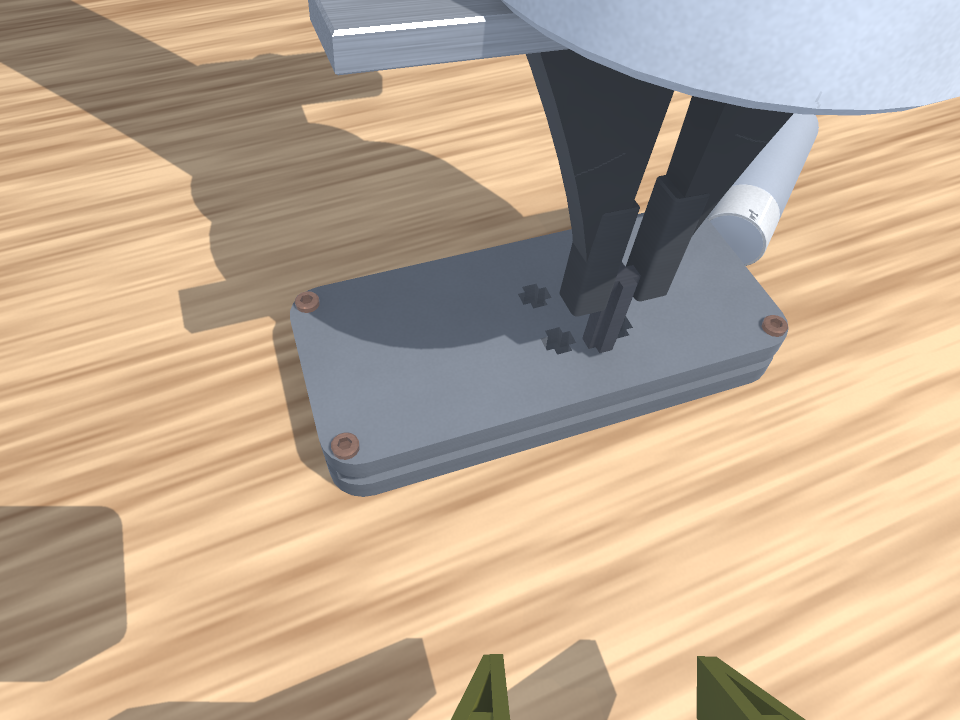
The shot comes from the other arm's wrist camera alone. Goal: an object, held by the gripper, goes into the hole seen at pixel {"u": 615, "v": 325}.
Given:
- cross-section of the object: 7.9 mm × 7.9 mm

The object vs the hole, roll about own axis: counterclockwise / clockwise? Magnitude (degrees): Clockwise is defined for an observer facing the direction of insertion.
counterclockwise, 2°
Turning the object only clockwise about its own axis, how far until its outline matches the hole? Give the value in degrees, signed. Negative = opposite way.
2
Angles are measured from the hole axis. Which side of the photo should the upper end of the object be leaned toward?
The left.
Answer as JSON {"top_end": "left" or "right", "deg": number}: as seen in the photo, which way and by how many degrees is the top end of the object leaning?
{"top_end": "right", "deg": 3}
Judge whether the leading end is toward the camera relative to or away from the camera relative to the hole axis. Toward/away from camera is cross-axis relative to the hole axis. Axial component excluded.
toward
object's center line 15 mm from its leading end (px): (612, 300)
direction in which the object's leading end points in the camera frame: [-0.09, 0.62, 0.78]
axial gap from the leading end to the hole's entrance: 3.6 mm
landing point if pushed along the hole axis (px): (596, 348)
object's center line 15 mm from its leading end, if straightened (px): (609, 301)
